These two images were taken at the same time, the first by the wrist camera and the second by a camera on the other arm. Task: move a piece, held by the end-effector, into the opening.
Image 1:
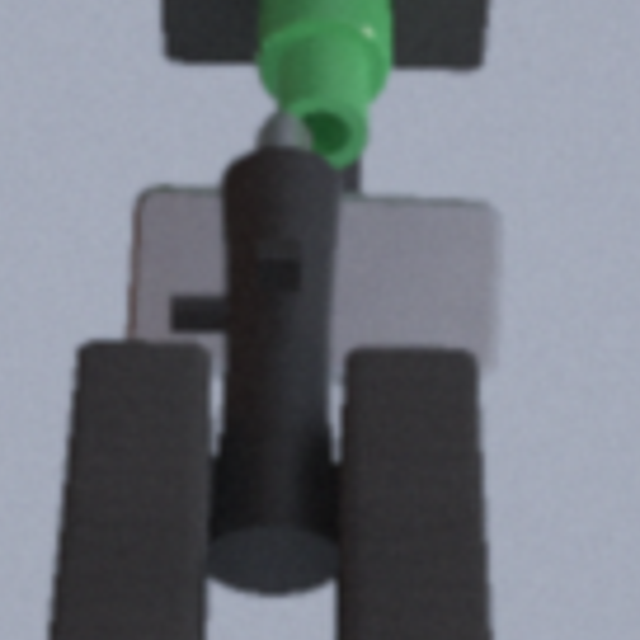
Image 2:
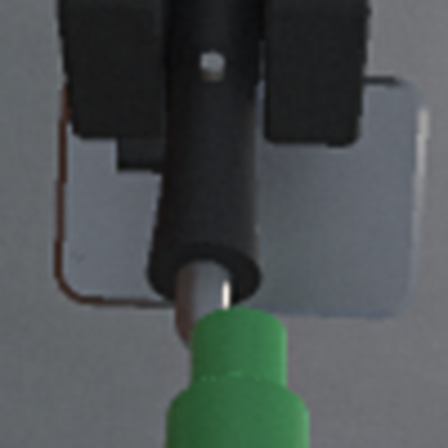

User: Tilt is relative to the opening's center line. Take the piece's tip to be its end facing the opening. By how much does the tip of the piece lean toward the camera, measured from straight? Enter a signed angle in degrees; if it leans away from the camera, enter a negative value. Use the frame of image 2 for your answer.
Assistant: -7°

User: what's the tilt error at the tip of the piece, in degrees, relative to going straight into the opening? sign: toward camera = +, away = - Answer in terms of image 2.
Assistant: -7°

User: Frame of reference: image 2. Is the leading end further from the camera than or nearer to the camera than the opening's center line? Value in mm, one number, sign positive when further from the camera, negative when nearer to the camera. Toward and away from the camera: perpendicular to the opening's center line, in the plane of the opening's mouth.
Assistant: +1.4

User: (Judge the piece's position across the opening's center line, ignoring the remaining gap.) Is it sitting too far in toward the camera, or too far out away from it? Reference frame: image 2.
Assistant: Too far out away from it

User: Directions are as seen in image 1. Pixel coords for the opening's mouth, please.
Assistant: (321, 133)

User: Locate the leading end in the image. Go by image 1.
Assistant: (283, 121)

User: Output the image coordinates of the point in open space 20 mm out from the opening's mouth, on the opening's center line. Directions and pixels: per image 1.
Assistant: (317, 339)

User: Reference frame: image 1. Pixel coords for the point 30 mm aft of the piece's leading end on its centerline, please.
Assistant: (274, 481)

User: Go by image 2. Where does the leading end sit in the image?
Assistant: (200, 346)

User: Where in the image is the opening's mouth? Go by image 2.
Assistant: (239, 338)

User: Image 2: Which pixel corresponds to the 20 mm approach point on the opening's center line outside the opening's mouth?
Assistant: (243, 141)

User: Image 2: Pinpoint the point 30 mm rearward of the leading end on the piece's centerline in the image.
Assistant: (215, 33)

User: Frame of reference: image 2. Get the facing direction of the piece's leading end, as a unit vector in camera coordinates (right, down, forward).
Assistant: [-0.03, 0.86, -0.51]

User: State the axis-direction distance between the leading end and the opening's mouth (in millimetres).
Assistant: 0.3 mm

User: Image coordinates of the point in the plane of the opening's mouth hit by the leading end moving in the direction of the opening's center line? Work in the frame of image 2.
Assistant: (200, 349)

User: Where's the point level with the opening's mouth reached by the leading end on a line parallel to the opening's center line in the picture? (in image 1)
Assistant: (283, 118)
